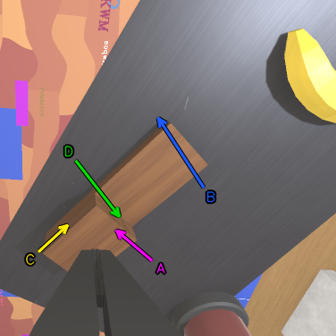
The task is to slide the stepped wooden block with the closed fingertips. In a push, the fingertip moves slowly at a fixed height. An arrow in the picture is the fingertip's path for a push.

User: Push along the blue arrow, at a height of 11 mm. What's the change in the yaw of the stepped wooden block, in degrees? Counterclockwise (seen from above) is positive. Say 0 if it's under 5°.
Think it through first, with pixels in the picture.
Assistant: The push goes from (203, 186) to (158, 118).
In the picture, it goes mostly up.
The center of mass is at (105, 219).
The push's line passes right of the center of mass.
Pushing up, right of the center of mass, turns it counterclockwise.
Answer: 31
